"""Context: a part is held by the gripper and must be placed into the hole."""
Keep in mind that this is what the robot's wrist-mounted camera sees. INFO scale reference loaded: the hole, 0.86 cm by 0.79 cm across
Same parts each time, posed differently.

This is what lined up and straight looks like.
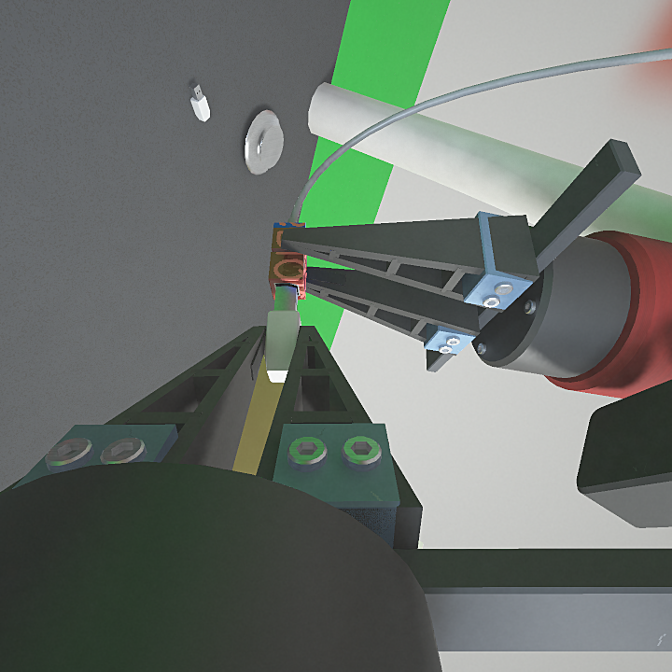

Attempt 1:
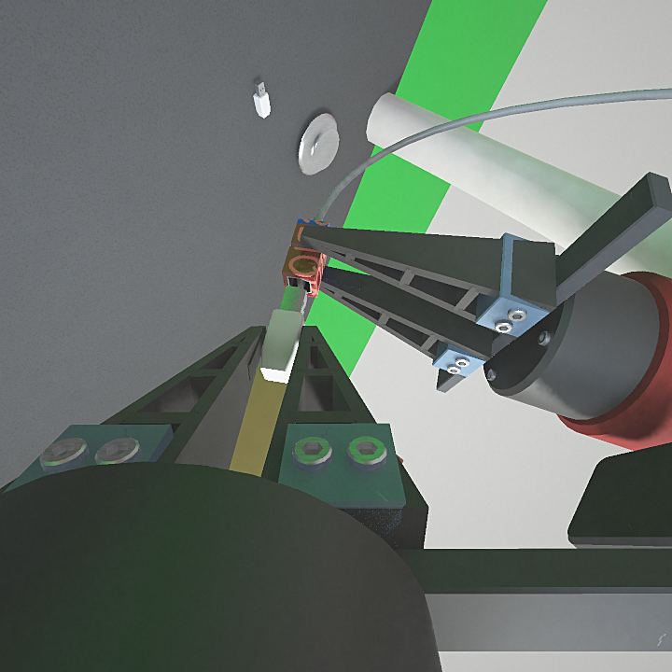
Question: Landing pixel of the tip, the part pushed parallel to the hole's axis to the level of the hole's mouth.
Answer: (299, 285)
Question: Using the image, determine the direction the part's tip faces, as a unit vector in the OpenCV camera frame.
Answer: [0.17, -0.85, 0.49]

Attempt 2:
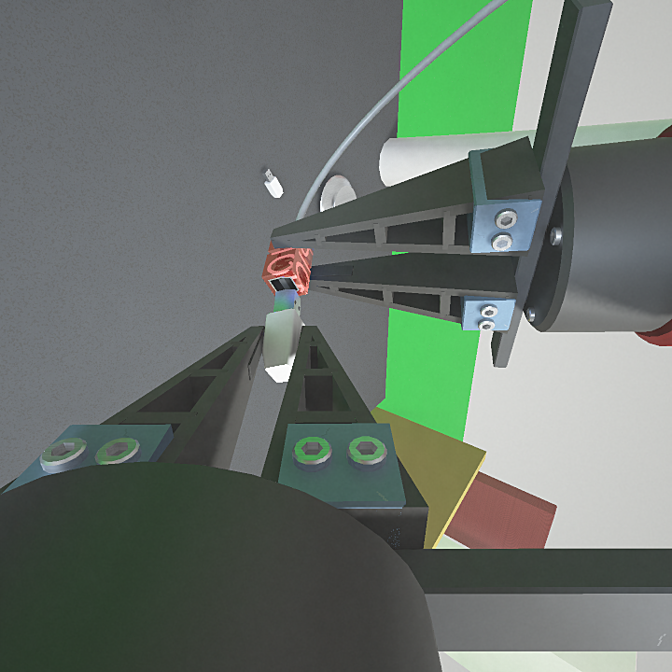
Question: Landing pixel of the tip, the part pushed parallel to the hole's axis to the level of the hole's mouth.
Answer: (289, 294)
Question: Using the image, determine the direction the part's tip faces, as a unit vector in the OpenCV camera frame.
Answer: [-0.01, -0.80, 0.60]
